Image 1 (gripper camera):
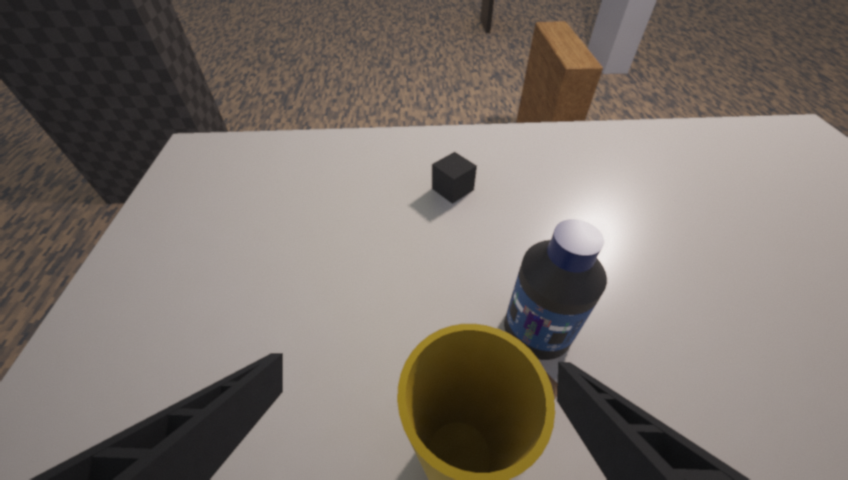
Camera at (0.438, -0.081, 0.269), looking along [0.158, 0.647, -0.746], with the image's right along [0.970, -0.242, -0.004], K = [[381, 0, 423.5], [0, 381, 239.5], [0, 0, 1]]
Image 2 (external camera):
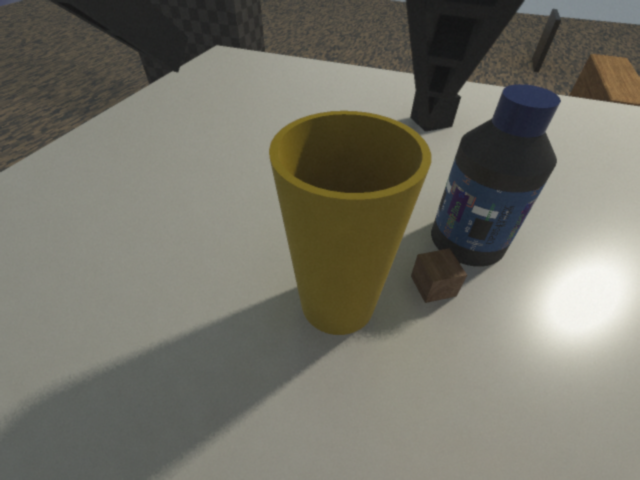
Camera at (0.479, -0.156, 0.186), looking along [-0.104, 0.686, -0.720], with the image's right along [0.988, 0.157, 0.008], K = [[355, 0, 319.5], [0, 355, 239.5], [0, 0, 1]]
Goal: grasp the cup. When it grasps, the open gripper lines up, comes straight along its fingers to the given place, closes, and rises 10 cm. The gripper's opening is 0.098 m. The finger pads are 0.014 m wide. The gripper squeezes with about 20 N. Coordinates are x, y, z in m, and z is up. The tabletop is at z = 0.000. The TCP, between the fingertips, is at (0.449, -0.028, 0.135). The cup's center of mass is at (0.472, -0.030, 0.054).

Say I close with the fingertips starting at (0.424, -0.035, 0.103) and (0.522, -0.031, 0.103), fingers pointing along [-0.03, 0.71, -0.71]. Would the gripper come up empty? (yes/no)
no
